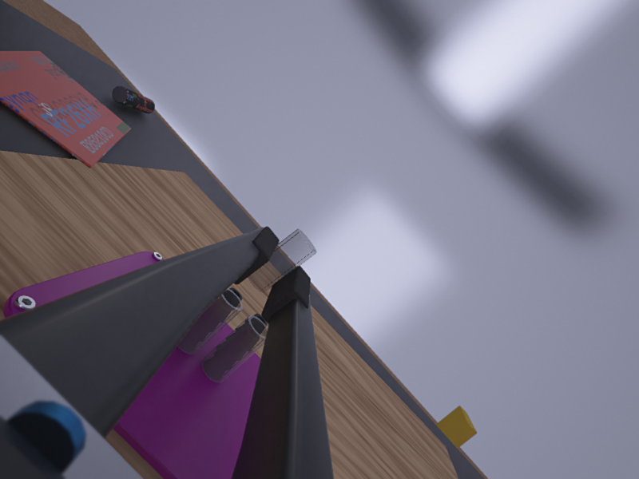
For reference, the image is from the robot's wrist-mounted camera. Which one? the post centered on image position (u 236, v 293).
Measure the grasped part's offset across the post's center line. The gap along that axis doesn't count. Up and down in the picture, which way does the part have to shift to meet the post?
Up
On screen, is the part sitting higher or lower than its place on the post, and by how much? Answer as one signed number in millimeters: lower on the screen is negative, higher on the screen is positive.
-1.4 mm
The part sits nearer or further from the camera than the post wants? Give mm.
Nearer, 9.8 mm.
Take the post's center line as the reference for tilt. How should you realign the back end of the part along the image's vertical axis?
Tilt it up
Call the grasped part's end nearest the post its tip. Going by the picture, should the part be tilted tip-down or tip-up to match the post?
tip-down
